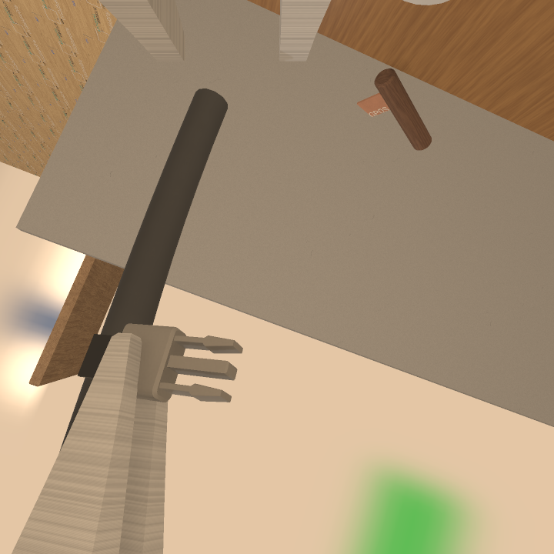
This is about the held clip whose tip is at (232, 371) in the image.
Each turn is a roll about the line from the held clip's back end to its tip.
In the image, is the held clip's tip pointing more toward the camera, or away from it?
Toward
